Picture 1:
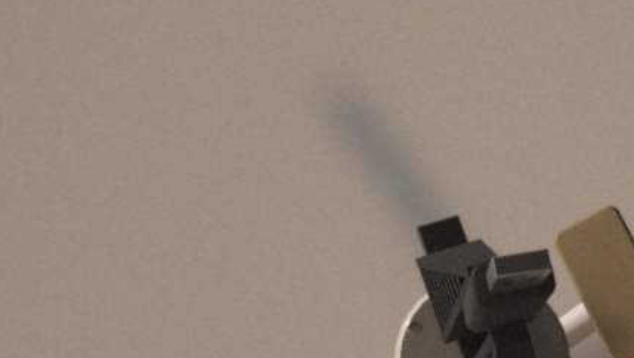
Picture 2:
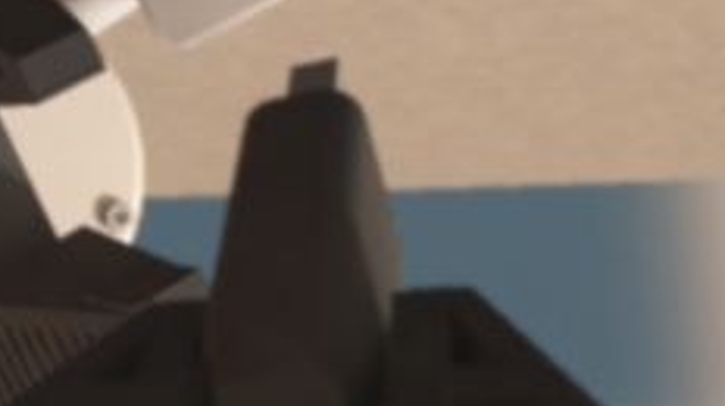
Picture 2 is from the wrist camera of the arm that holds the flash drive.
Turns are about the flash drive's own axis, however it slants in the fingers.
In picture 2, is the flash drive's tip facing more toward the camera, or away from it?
Away

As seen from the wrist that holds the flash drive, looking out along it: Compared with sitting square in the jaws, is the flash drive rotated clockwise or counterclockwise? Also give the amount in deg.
Counterclockwise, 8°
